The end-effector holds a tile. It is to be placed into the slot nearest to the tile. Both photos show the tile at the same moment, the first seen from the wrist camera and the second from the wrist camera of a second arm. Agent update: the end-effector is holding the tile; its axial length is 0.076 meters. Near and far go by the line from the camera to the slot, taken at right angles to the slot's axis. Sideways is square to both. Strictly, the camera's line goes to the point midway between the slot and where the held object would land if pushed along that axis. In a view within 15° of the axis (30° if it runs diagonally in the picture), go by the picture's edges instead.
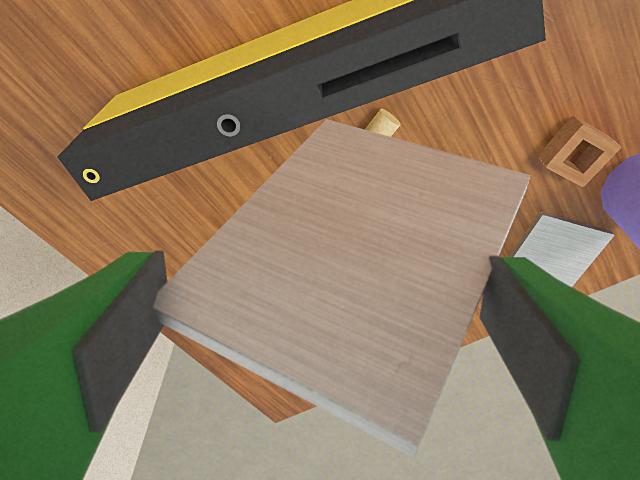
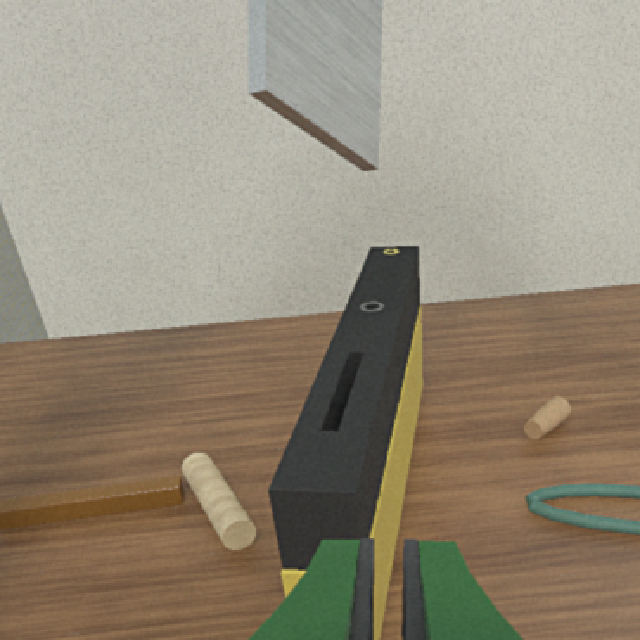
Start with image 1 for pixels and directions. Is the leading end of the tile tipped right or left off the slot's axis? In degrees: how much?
32° right
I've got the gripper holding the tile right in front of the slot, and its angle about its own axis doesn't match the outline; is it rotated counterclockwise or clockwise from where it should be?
It's rotated 21° clockwise from where it should be.
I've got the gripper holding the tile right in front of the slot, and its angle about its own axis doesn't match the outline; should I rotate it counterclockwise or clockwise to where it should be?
Rotate it 21° counterclockwise.
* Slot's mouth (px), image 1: (387, 67)
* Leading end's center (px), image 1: (419, 152)
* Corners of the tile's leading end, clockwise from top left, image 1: (326, 118), (531, 175), (525, 191), (327, 134)
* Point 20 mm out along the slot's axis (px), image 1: (392, 83)
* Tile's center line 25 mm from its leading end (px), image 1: (381, 207)
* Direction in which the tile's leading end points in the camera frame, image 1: [0.49, -0.65, 0.58]
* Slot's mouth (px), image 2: (344, 386)
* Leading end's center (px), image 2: (321, 136)
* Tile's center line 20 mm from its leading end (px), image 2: (322, 61)
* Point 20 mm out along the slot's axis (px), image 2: (339, 333)
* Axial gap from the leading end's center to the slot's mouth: 79.9 mm
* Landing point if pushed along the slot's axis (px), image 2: (344, 386)
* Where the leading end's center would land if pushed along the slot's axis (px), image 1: (387, 67)
